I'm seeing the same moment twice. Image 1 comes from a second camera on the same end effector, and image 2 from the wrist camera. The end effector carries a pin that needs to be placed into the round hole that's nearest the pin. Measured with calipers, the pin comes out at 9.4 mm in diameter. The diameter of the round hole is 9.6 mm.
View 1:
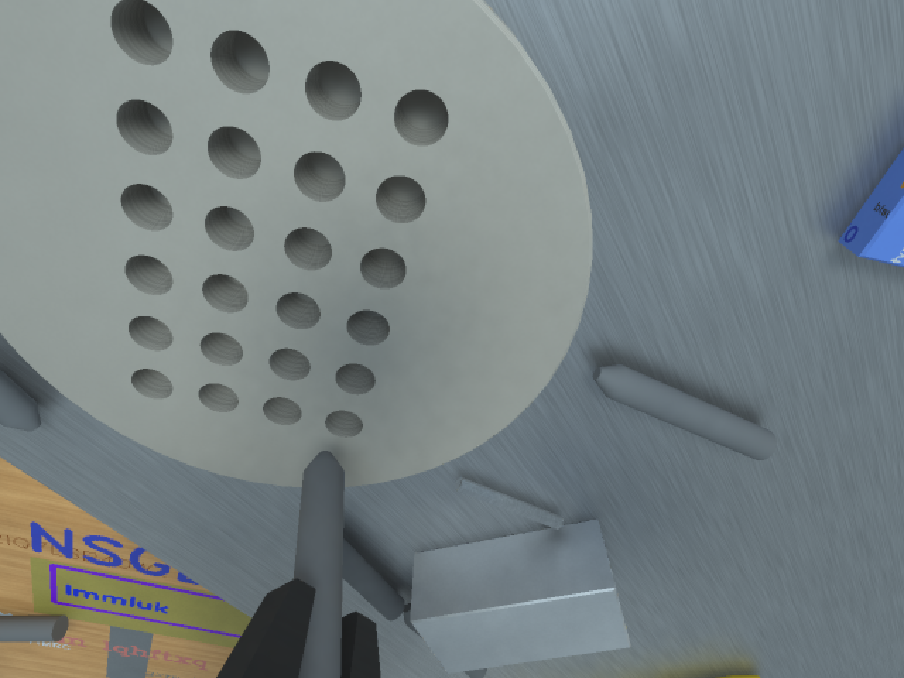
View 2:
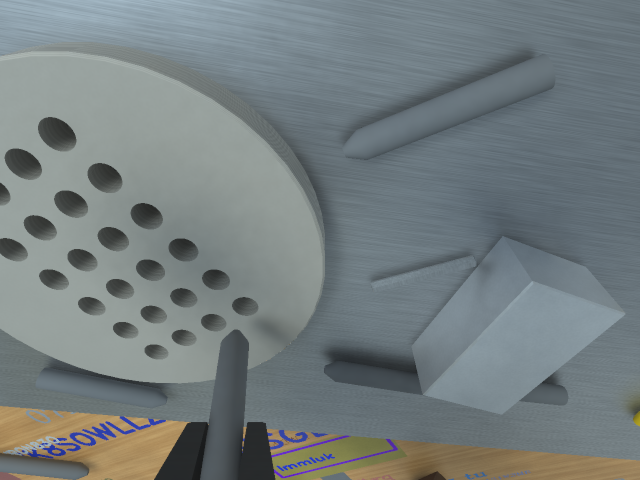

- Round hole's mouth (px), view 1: (343, 424)
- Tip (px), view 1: (325, 455)
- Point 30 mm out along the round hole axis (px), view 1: (321, 525)
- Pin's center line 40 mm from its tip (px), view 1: (315, 622)
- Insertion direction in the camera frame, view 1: [0.00, -0.58, 0.81]
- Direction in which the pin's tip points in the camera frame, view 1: [-0.14, -0.60, 0.79]
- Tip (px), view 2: (236, 333)
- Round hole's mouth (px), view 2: (245, 306)
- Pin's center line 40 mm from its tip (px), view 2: (224, 442)
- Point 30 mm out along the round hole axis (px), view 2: (229, 378)
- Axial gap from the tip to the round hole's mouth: 10.5 mm
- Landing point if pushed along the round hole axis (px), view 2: (241, 311)
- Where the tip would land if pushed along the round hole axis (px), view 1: (332, 424)

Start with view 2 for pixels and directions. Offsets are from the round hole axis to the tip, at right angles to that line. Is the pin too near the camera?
No

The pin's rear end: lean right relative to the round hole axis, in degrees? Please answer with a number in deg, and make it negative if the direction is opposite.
5

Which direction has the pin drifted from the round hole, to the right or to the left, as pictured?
It has drifted to the left.

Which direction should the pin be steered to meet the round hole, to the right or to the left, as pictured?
It should be steered to the right.

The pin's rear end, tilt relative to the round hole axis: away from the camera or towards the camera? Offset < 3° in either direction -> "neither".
Towards

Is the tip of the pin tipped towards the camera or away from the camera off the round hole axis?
Away
